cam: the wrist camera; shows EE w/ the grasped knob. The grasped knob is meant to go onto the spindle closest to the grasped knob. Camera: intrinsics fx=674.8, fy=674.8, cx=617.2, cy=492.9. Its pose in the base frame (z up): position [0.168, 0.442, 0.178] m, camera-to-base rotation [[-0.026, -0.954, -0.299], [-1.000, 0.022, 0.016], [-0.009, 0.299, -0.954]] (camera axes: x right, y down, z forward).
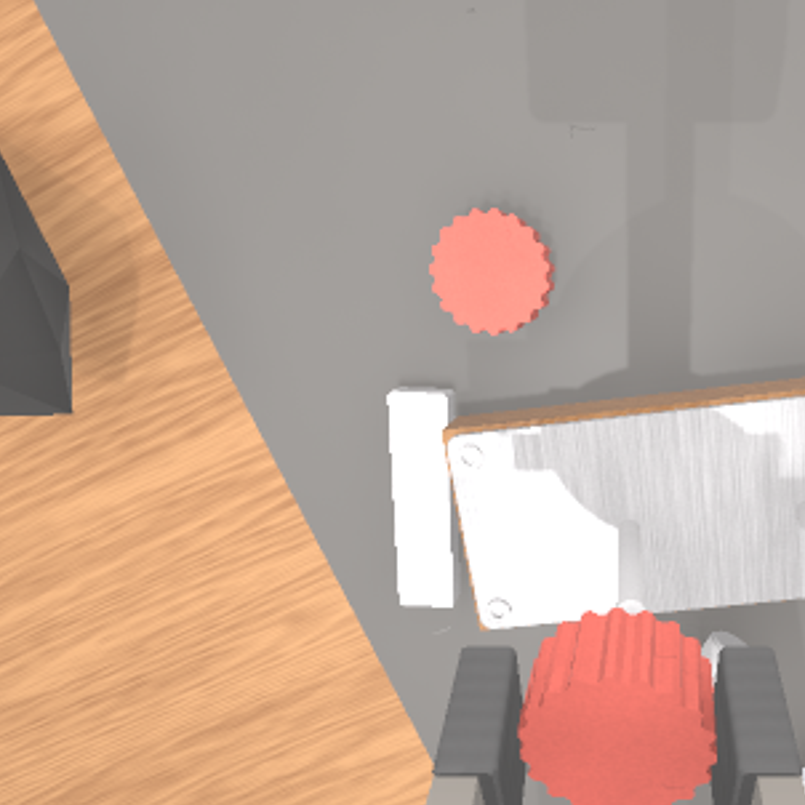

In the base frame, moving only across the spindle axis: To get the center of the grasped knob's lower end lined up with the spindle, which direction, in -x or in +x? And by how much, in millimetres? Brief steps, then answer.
Move right ≈ 1.5 mm, along [-0.01, -1.00, 0.00]
Move away from the camera ≈ -0.3 mm, along [-1.00, 0.01, 0.00]
x: 1.5 × -0.01 + -0.3 × -1.0 = 0.3 mm
Answer: +x, 0.3 mm

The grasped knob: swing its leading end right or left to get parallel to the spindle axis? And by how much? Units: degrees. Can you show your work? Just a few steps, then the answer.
Leading end at [622, 678]
10 mm back along its center line: [618, 729]
If it were straight, that would be at [622, 717]
The difference has a component of 4.8 px left
At about 7.06 px/mm, that's 4.8 / 7.06 = 0.7 mm
Its rear end leans asin(0.7 / 10) = 4° that way, so its leading end points right
Answer: Left, 4 deg

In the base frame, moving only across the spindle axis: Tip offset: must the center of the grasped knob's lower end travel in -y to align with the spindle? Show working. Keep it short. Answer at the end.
Move right ≈ 1.5 mm, along [-0.01, -1.00, 0.00]
Move away from the camera ≈ -0.3 mm, along [-1.00, 0.01, 0.00]
y: 1.5 × -1.0 + -0.3 × 0.01 = -1.5 mm
Answer: Yes

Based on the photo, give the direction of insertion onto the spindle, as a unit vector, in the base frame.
[0.00, 0.00, -1.00]

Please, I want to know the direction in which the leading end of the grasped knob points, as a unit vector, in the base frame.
[0.21, -0.07, -0.98]

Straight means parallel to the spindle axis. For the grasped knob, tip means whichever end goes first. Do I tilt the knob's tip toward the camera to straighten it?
No.

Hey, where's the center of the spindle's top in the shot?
[630, 615]

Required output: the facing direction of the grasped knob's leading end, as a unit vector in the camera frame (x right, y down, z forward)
[0.07, -0.49, 0.87]

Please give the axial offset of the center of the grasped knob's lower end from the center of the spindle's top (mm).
20.2 mm

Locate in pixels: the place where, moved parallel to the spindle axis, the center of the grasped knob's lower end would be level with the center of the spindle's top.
[622, 616]

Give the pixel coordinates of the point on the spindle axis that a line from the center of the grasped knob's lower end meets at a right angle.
[632, 676]

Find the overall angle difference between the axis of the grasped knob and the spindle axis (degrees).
13 deg
